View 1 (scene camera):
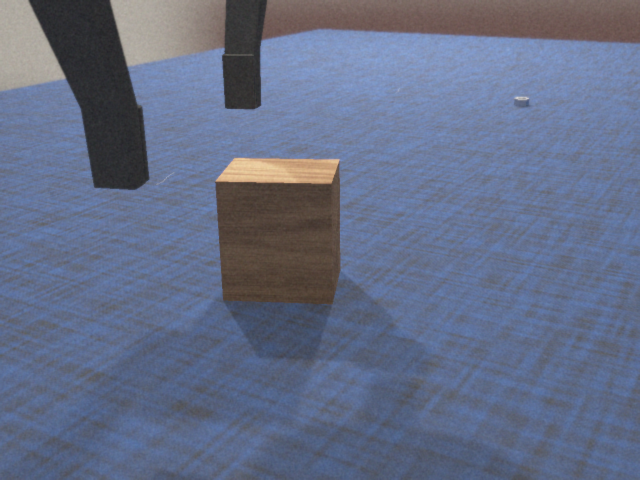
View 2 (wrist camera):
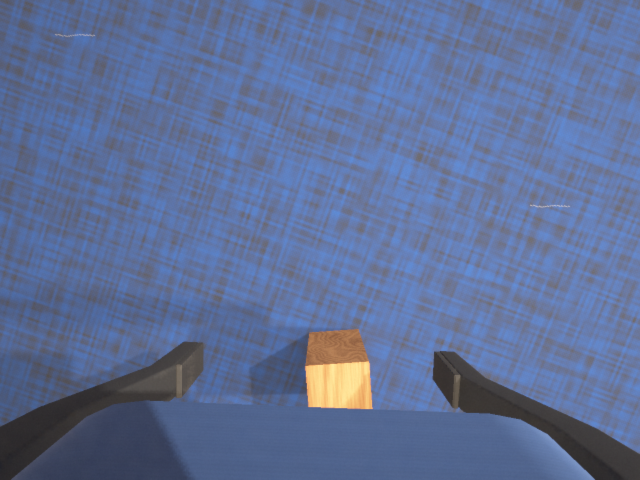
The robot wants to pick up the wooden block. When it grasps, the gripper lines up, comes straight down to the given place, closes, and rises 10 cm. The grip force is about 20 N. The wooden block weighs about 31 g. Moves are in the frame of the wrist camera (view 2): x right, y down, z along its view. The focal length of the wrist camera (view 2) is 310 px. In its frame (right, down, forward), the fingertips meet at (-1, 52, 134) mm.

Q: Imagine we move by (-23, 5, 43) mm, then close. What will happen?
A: It slips out as the fingers close.

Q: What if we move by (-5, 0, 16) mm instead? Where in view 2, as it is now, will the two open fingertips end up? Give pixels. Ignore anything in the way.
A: (206, 344) and (411, 351)

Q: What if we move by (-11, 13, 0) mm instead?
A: (179, 385) and (408, 394)

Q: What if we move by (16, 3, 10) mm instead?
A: (245, 354) and (459, 362)

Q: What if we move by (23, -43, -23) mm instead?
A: (243, 260) and (520, 270)

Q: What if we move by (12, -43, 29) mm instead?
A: (247, 253) and (435, 259)

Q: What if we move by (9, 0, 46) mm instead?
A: (248, 326) and (419, 333)

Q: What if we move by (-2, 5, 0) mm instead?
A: (198, 367) and (427, 376)

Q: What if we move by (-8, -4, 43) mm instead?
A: (218, 321) and (391, 328)
